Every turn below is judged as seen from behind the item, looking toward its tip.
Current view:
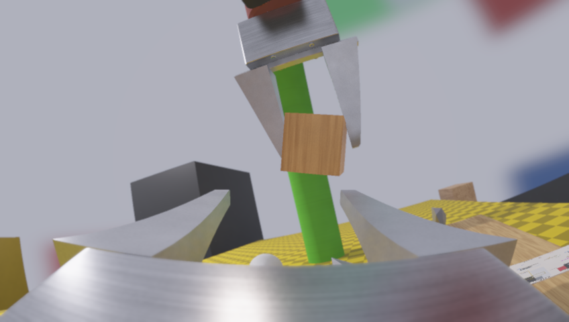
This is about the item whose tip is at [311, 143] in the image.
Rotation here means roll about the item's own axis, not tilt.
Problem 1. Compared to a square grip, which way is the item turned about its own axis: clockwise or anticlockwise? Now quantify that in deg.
20° anticlockwise
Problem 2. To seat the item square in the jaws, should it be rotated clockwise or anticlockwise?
clockwise
